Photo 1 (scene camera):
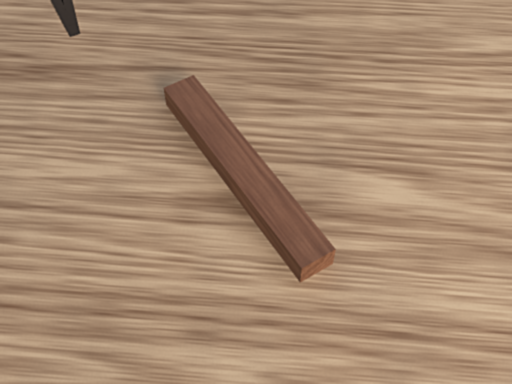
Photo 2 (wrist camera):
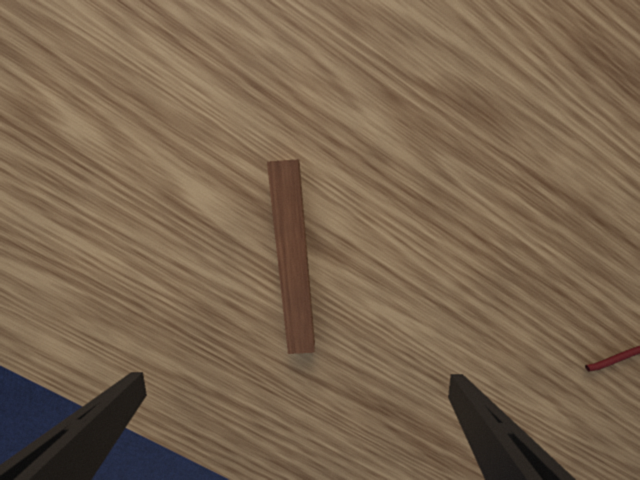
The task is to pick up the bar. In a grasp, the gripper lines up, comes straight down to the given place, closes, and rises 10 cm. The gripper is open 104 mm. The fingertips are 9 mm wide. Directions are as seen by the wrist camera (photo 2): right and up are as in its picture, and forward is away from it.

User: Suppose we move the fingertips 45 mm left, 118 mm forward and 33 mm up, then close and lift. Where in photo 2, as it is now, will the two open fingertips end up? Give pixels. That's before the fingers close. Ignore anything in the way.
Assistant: (175, 262) and (317, 262)

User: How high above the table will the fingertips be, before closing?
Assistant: 6 mm

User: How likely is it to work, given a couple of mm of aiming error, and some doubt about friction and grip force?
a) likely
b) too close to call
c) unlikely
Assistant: a

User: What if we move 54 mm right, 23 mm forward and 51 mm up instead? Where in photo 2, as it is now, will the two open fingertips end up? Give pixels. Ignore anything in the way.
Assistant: (305, 237) and (556, 236)

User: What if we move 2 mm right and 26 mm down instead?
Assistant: (151, 460) and (455, 463)

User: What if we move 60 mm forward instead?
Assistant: (208, 331) and (401, 332)

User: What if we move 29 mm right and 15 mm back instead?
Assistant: (213, 407) and (570, 410)

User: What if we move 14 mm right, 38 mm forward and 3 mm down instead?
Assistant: (221, 351) and (444, 352)

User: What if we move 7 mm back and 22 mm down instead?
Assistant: (132, 464) and (458, 468)

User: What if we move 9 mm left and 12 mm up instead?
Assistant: (119, 347) and (423, 349)
